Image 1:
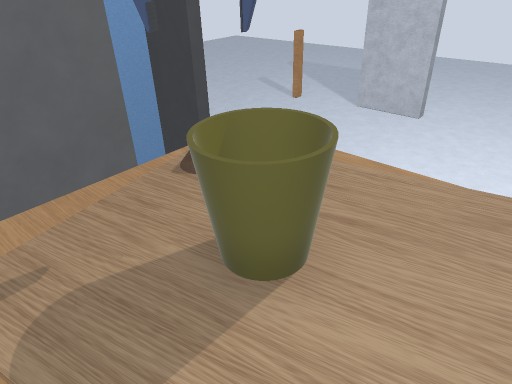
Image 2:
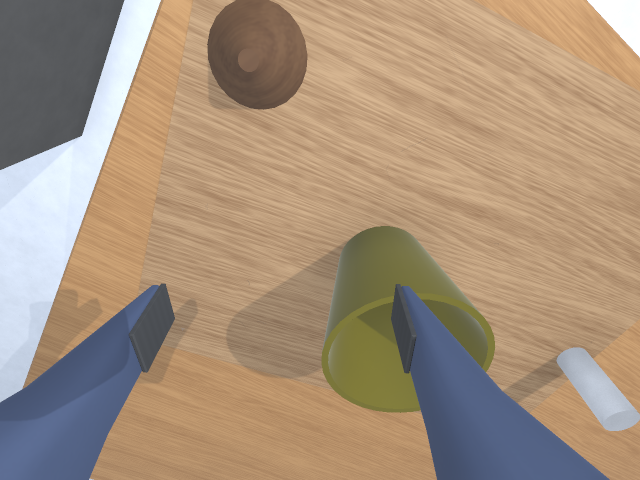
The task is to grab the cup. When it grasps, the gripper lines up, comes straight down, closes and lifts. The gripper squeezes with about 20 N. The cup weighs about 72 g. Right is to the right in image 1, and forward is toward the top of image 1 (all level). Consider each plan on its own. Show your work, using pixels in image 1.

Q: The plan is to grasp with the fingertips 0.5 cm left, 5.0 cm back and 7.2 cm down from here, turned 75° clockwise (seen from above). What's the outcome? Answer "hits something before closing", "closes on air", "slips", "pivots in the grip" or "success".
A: Open fingertips: (193, 136) and (190, 174)
Their height above the table: 6.0 cm
Way in: a finger hits the cup at (188, 133).
Answer: hits something before closing

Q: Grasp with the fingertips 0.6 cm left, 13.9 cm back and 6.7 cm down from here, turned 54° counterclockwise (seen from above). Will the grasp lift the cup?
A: Open fingertips: (98, 254) and (213, 196)
Their height above the table: 6.4 cm
Way in: a finger hits the cup at (214, 159).
Answer: No

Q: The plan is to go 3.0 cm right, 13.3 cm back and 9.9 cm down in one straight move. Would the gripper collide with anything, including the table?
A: Path of the gripper's tip: (198, 31) to (239, 263)
Height above the table: 13.2 cm to 3.3 cm
After 12.8 cm, a finger hits the cup at (306, 154).
Answer: Yes
